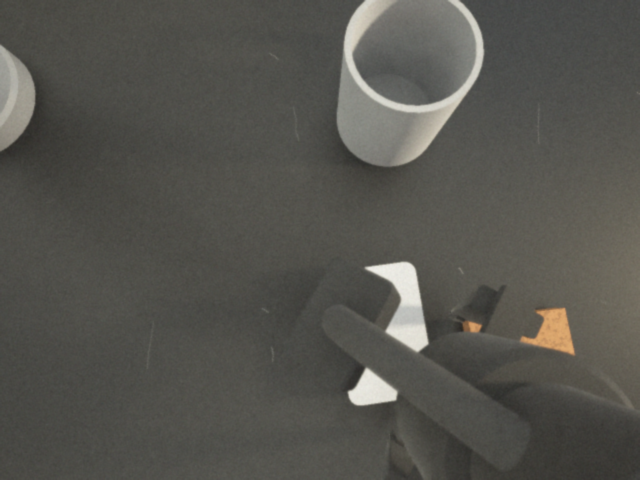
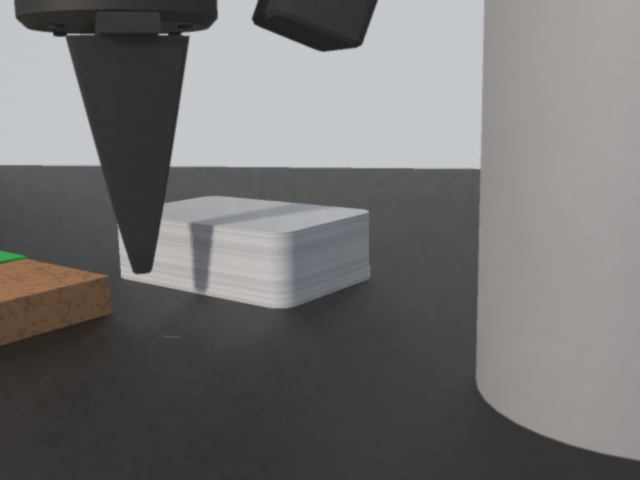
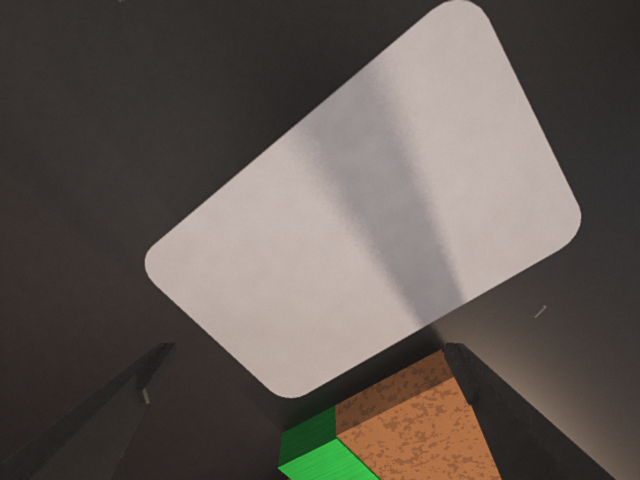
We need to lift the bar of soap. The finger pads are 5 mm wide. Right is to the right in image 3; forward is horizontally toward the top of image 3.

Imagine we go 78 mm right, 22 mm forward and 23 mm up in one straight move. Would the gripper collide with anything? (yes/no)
yes
